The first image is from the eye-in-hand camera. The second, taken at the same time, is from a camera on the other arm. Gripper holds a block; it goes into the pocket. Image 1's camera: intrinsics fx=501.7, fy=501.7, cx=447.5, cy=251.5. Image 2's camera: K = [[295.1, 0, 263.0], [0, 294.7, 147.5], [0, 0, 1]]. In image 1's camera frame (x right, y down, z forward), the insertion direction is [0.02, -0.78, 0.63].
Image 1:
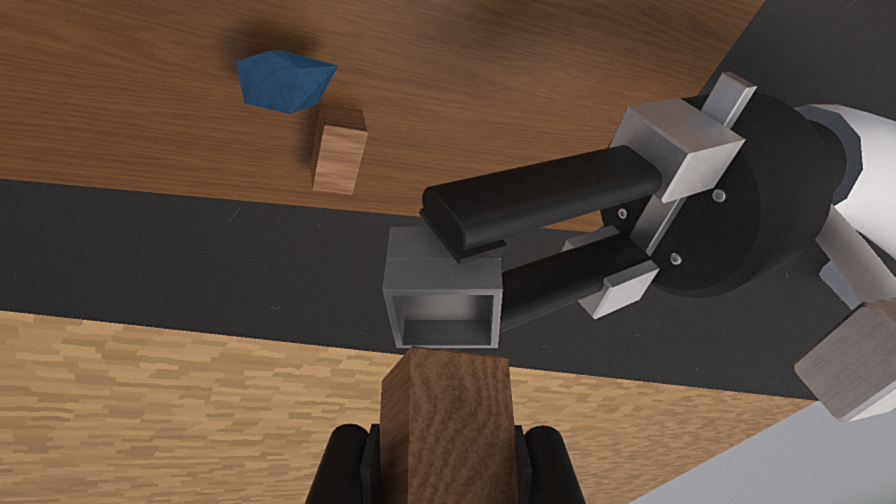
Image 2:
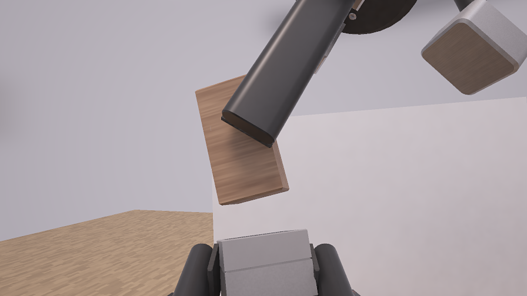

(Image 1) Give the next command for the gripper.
Swing the block's rear end 3° left and 7° towards the camera, pivoting on its tip. Twist it 24° counterclockwise, as seen from its rear end. Move the block 2 mm away from the camera. Then guide it straight in.

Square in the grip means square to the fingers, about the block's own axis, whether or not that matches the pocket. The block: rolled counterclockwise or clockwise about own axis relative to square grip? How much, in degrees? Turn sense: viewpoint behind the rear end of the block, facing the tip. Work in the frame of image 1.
21° clockwise

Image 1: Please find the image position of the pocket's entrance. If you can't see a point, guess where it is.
[444, 322]

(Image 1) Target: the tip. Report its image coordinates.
[442, 367]

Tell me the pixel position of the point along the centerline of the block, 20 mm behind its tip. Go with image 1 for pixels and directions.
[443, 444]

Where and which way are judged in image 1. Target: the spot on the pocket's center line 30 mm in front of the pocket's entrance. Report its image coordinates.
[441, 423]

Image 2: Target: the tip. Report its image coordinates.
[257, 197]

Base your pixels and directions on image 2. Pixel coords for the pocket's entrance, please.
[257, 234]

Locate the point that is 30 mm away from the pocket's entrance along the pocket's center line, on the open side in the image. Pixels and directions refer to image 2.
[249, 165]

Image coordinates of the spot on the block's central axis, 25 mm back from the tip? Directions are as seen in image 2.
[244, 143]

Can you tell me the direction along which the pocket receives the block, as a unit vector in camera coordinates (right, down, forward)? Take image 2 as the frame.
[0.13, 0.95, -0.27]

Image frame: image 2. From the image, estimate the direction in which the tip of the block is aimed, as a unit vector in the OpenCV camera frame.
[0.24, 0.95, -0.20]

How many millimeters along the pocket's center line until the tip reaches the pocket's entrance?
15 mm

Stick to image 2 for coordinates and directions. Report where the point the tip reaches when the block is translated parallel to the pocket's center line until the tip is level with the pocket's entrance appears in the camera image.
[262, 234]

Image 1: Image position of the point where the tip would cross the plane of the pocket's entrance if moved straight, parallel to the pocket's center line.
[443, 318]
